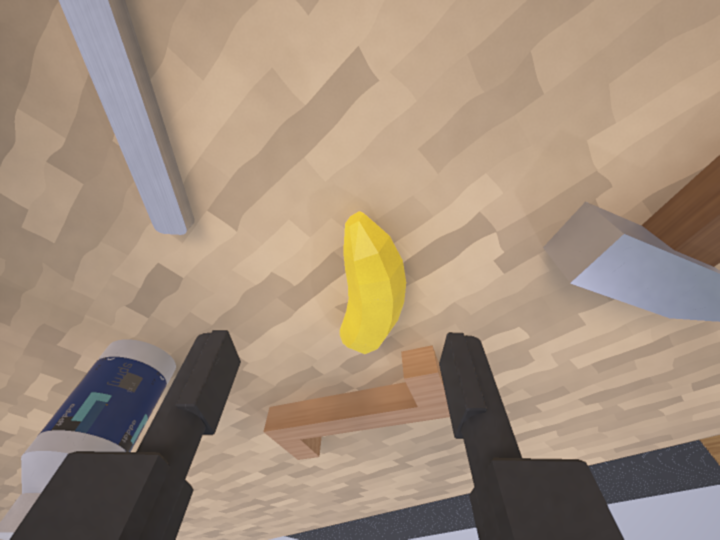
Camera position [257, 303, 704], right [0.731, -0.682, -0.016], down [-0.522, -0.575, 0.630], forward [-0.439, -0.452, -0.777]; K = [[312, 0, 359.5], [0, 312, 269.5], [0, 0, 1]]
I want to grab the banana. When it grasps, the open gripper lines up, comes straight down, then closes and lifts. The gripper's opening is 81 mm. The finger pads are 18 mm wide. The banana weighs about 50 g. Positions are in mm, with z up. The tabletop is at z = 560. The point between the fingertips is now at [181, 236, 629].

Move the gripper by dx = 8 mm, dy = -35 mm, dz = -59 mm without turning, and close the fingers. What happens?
It's held firmly, and lifts cleanly.

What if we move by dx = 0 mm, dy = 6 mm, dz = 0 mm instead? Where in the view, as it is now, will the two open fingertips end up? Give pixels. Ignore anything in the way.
[222, 339] and [433, 341]

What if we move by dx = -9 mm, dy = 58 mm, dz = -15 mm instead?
[96, 249] and [321, 251]

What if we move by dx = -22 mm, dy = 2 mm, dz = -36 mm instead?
[232, 304] and [390, 306]

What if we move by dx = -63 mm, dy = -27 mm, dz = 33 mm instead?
[184, 496] and [368, 499]

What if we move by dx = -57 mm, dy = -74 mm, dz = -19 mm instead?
[296, 414] and [425, 416]

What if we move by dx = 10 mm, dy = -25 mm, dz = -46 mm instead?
[314, 288] and [468, 290]

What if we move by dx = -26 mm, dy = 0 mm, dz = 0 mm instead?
[201, 371] and [390, 374]

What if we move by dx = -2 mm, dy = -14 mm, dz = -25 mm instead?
[275, 318] and [445, 320]
